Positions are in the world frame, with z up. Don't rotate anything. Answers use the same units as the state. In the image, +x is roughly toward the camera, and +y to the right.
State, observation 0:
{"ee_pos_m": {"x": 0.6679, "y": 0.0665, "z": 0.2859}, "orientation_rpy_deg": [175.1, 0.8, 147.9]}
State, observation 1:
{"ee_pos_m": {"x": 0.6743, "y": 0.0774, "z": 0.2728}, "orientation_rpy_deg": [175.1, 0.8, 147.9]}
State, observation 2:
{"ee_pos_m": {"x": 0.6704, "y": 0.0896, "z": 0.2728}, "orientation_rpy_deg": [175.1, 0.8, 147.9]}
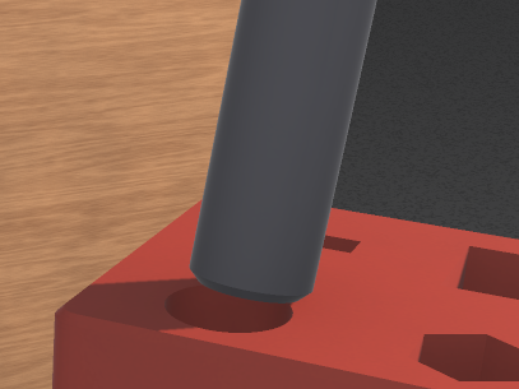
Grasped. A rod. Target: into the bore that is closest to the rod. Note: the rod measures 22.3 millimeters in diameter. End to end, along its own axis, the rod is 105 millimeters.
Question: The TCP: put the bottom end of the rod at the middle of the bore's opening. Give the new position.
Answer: {"x": 0.6759, "y": 0.0863, "z": 0.2709}
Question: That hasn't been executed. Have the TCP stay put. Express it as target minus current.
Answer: {"x": 0.0000, "y": 0.0000, "z": 0.0000}
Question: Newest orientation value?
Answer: [175.1, 0.8, 147.9]
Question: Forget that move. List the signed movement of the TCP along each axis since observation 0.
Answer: {"x": 0.0025, "y": 0.0231, "z": -0.0131}
